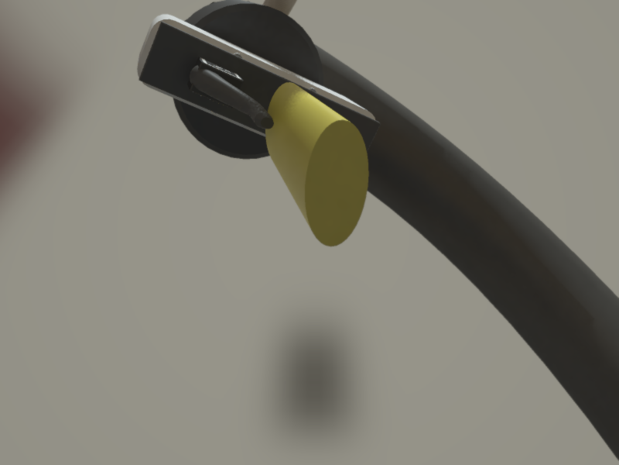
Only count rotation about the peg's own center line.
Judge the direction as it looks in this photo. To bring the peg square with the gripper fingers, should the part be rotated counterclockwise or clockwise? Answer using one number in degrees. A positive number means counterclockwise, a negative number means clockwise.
-20.6

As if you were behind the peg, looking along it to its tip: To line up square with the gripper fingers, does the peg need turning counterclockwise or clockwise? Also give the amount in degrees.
20.6° counterclockwise
